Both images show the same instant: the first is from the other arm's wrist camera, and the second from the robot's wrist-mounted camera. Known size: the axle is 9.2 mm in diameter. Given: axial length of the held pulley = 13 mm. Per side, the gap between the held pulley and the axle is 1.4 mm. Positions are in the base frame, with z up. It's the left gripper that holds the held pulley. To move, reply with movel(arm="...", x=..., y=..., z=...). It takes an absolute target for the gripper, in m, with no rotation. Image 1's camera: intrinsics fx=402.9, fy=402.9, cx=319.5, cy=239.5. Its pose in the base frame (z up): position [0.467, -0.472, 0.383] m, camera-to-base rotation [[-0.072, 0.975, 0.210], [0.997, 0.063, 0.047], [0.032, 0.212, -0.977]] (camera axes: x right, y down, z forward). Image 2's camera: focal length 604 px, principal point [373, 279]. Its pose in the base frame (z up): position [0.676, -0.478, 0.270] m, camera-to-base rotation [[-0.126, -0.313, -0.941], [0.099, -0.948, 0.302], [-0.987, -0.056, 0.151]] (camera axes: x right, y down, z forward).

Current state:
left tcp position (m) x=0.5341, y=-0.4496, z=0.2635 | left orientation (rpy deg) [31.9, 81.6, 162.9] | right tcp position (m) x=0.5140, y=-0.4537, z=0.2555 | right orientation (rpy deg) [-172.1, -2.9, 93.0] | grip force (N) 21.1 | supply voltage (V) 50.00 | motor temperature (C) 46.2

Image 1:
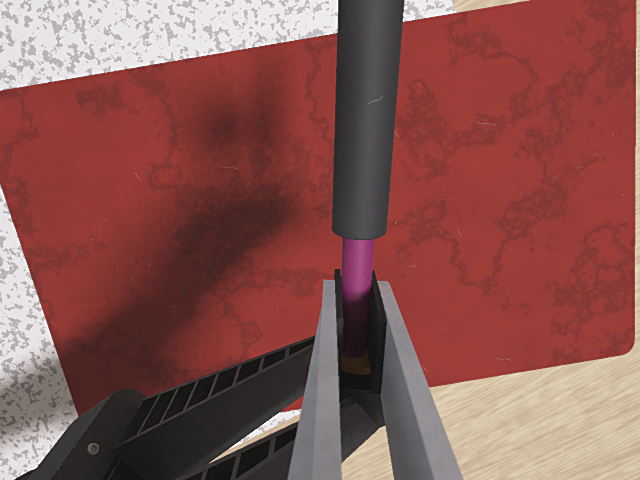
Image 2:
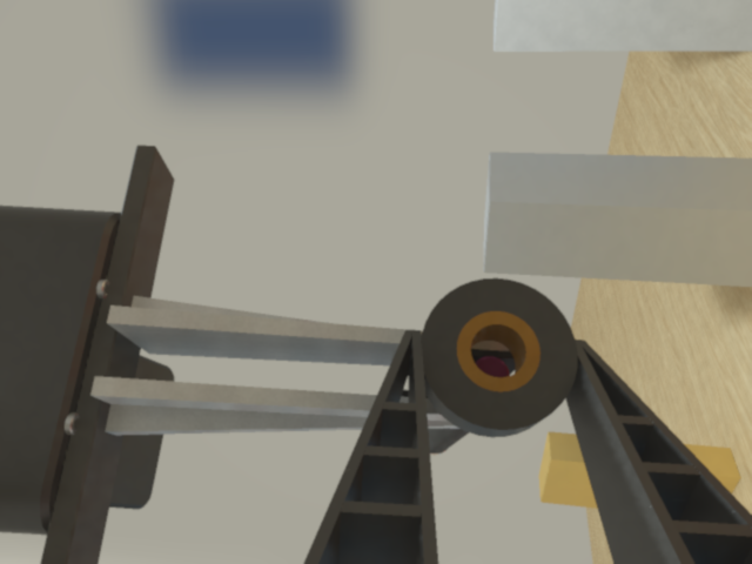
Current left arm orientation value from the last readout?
[31.9, 81.6, 162.9]
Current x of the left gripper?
0.5341
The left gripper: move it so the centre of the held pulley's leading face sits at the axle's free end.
movel(arm="left", x=0.5321, y=-0.4516, z=0.2630)
